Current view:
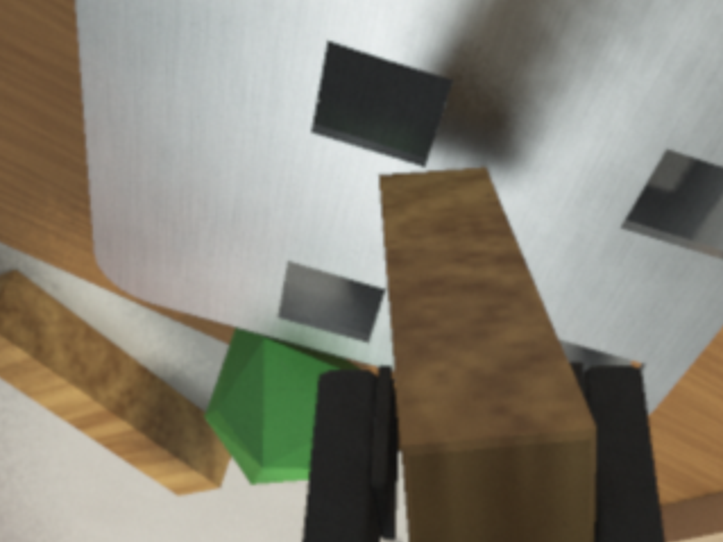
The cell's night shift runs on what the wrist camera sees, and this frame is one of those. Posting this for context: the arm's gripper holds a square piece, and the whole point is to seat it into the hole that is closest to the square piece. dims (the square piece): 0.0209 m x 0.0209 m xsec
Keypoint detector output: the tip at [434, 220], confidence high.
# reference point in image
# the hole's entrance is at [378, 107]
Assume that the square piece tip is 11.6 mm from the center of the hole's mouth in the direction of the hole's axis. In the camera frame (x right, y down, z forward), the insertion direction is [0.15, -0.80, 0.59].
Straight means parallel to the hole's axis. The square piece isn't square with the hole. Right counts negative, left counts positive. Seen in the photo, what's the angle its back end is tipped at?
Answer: -7°
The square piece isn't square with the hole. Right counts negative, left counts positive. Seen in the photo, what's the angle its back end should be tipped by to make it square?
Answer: 7°
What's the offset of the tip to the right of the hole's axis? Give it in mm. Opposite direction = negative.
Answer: 16.2
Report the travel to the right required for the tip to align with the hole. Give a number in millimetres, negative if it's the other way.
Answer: -16.2
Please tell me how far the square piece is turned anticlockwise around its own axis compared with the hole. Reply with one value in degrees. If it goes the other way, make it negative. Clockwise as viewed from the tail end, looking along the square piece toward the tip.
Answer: 18
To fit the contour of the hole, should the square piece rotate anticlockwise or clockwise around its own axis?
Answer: Clockwise
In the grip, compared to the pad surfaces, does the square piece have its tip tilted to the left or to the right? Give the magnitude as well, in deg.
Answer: 6° left
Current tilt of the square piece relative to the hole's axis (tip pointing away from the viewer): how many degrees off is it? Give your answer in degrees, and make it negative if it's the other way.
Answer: 30
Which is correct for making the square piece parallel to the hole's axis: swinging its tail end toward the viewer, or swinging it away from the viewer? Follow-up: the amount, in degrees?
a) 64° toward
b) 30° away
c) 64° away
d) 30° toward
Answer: b
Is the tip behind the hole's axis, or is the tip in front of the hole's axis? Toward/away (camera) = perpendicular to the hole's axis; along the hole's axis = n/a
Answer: Behind
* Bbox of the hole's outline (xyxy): [310, 39, 453, 168]
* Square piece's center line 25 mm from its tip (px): [445, 268]
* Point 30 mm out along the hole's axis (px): [342, 222]
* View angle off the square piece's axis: 20°
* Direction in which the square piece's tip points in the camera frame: [-0.12, -0.44, 0.89]
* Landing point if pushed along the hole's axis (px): [444, 179]
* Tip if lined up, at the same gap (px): [365, 149]
